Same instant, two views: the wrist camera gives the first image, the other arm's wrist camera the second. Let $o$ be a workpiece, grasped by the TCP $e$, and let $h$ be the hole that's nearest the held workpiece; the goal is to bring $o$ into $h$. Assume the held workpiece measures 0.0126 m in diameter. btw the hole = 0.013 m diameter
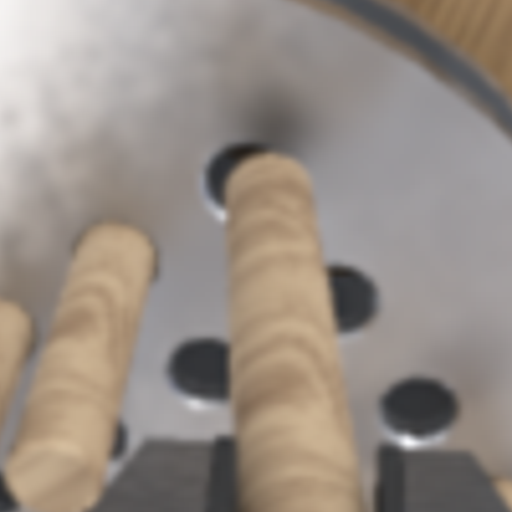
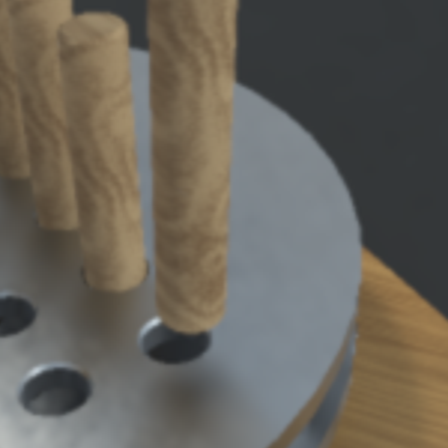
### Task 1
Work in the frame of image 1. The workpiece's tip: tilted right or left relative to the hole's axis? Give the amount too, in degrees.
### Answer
Left, 5°

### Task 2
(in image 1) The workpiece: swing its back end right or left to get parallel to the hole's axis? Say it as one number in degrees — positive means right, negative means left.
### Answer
-5

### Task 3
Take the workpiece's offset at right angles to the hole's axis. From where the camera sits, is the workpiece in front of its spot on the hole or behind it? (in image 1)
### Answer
in front

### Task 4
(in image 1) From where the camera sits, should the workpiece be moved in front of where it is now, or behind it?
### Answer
behind

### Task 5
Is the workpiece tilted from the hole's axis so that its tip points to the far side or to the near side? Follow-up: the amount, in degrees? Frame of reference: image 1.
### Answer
Far side, 3°

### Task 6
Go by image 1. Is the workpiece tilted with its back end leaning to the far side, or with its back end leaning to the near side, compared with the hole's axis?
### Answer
Near side
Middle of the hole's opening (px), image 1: (246, 183)
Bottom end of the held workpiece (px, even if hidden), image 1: (268, 192)
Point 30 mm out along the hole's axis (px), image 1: (231, 284)
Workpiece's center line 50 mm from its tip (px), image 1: (286, 377)
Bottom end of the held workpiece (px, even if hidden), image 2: (190, 310)
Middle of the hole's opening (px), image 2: (175, 338)
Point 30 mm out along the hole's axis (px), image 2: (166, 209)
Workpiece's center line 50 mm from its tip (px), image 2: (191, 78)
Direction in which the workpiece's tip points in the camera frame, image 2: [-0.06, 0.61, 0.79]
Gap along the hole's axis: 10.3 mm
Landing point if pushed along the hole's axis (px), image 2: (193, 352)
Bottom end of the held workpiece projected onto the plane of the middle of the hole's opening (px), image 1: (272, 161)

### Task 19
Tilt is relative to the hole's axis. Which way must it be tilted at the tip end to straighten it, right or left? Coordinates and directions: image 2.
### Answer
right

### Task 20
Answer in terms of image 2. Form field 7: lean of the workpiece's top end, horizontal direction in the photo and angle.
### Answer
Right, 2°

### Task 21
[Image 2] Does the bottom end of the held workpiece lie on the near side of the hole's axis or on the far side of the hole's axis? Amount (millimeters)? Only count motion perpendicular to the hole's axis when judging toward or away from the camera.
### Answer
Near side, 4.4 mm
